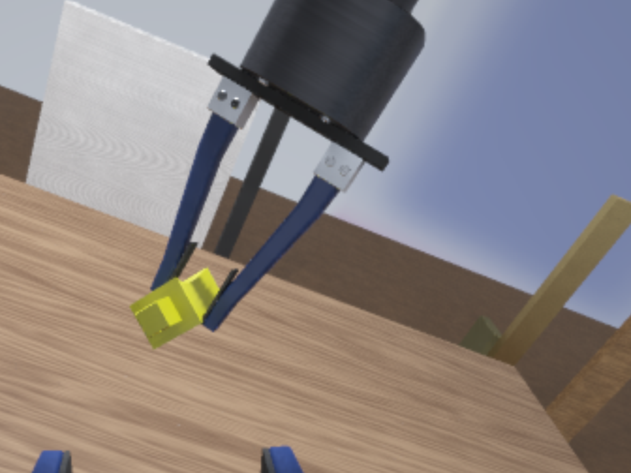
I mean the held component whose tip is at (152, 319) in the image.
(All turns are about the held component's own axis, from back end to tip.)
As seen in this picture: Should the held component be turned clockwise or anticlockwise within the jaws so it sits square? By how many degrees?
29° anticlockwise
